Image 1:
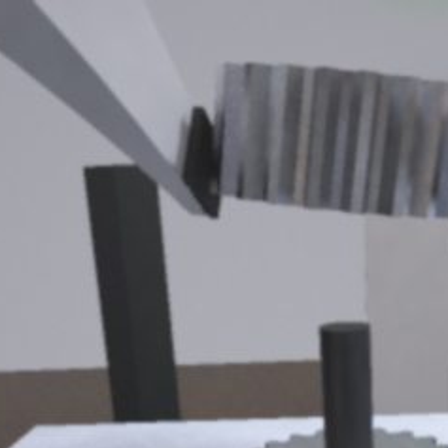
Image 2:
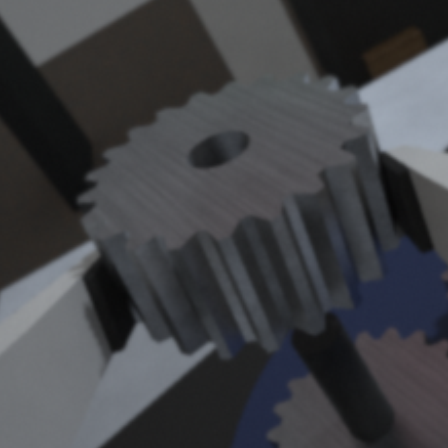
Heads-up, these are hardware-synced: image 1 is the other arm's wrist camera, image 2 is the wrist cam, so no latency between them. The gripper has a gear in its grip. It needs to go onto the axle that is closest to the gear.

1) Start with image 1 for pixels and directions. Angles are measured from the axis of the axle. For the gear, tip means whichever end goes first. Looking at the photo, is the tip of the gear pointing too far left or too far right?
It's pointing too far left.

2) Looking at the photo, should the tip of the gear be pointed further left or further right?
It should be pointed further right.

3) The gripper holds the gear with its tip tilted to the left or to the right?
The tip is tilted to the left.

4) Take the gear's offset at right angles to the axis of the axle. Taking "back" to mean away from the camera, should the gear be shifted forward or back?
back

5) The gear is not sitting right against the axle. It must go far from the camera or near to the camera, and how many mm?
Far from the camera, by 1.4 mm.

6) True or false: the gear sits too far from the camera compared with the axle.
False
